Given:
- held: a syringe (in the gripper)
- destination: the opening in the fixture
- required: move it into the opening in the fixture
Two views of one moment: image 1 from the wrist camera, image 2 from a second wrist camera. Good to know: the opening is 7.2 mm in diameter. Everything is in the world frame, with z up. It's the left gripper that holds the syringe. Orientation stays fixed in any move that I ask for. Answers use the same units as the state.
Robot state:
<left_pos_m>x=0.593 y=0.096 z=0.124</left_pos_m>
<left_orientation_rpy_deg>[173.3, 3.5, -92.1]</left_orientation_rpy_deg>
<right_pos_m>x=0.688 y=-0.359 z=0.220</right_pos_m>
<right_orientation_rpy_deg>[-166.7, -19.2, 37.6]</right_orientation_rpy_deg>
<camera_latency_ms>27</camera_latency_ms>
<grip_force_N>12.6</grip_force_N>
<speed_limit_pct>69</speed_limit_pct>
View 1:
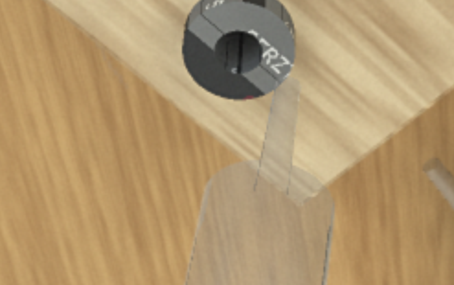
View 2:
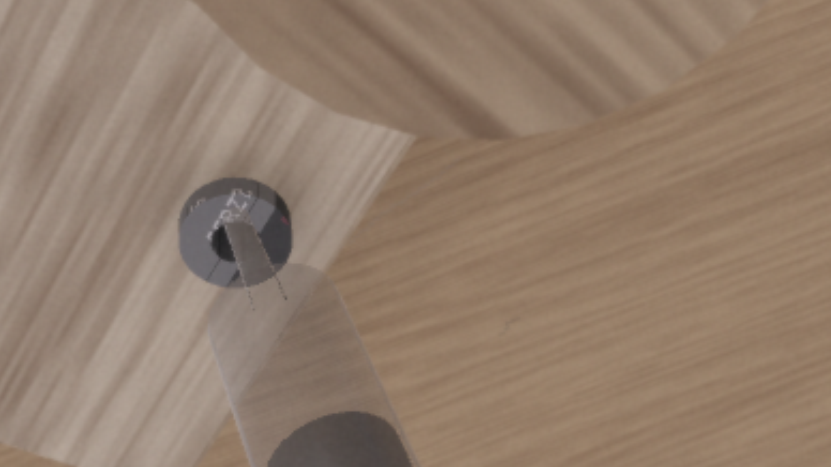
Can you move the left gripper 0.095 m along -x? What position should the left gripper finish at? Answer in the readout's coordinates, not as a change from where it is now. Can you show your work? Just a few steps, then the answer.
Now at x=0.593 y=0.096 z=0.124
Move by x=-0.095 y=0.000 z=0.000
x: 0.593 - 0.095 = 0.498
y: 0.096 + 0.000 = 0.096
z: 0.124 + 0.000 = 0.124
Answer: x=0.498 y=0.096 z=0.124
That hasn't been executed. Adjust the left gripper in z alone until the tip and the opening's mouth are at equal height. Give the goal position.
x=0.593 y=0.096 z=0.119
